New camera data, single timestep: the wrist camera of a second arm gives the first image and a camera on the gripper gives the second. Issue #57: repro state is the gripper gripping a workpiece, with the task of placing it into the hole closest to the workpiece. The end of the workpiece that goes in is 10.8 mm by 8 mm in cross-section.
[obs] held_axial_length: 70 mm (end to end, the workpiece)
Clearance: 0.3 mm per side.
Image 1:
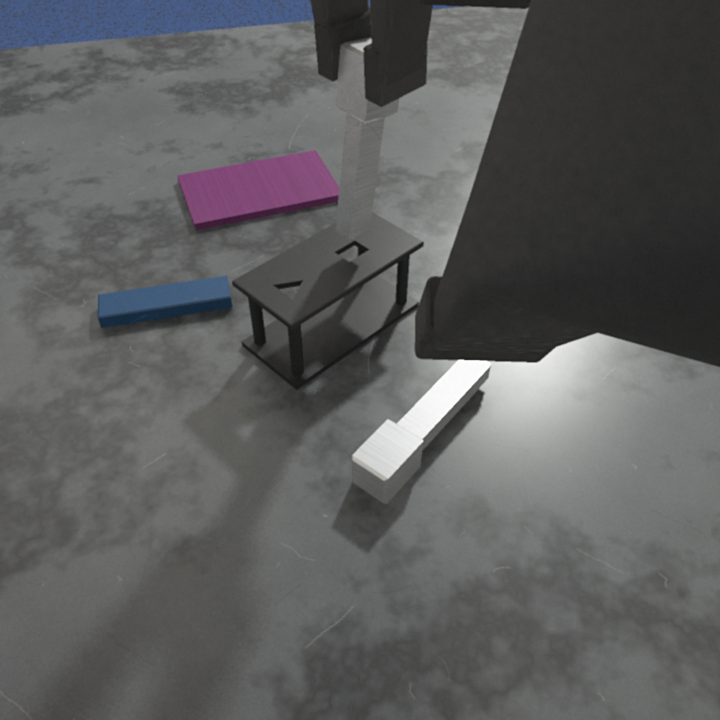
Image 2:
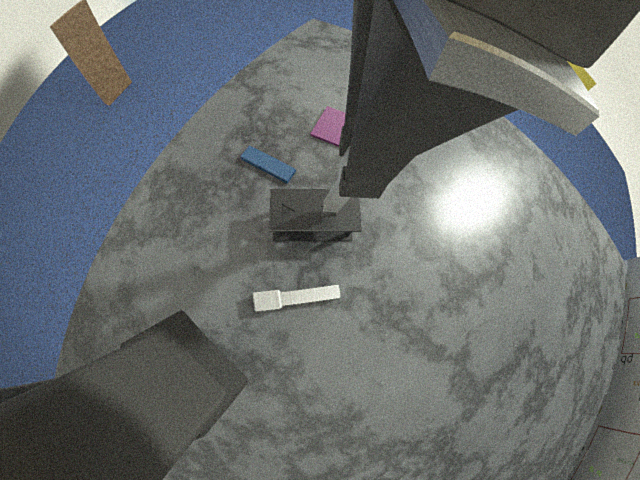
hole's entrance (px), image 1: (352, 250)
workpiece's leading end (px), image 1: (352, 232)
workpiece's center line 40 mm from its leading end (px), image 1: (363, 135)
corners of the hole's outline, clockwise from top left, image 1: (334, 252), (354, 240), (369, 249), (349, 261)
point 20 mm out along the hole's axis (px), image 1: (351, 208)
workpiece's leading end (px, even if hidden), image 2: (330, 207)
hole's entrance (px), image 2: (328, 211)
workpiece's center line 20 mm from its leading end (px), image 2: (337, 197)
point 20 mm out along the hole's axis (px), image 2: (332, 201)
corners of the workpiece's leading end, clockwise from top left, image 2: (324, 202), (336, 203), (336, 212), (323, 210)
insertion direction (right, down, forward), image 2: [-0.09, 0.23, 0.97]
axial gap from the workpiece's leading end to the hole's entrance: 9 mm
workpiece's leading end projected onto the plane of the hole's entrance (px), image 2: (328, 211)
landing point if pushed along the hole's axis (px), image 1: (352, 250)
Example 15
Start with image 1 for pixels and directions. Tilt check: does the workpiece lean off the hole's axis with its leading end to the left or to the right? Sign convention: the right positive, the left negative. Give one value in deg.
-6
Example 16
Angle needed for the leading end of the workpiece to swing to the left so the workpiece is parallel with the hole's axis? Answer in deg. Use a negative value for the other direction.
-6
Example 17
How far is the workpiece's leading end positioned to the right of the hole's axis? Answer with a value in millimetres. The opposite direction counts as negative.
0
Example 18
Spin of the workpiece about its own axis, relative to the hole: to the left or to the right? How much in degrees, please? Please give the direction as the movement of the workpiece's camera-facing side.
left, 3°
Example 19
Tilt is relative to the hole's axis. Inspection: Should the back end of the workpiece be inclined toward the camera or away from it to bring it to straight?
The back end should be inclined 3° toward the camera.
